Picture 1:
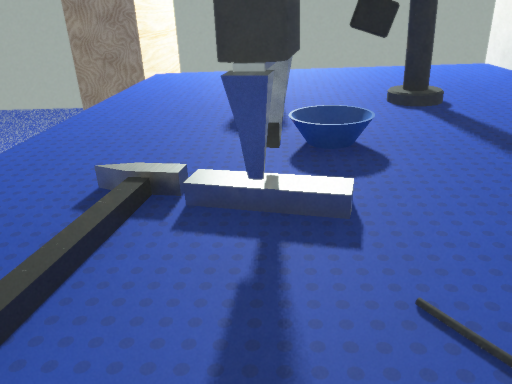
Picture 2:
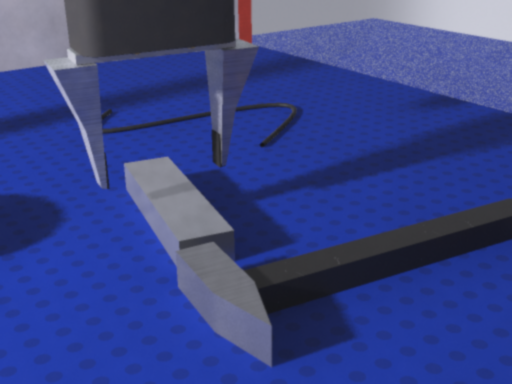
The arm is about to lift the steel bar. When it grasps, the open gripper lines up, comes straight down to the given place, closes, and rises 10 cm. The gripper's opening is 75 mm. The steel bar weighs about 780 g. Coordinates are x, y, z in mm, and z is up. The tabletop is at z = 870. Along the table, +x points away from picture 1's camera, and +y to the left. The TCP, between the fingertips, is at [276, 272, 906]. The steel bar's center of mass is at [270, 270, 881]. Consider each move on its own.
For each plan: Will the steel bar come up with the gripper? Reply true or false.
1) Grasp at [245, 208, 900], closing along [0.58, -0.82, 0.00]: false
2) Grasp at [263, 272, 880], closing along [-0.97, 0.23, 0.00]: true
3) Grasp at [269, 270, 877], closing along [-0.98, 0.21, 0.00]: true
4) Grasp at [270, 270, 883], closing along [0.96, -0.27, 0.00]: true
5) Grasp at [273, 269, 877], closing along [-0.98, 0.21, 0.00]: true
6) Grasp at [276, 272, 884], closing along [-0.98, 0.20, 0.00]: true
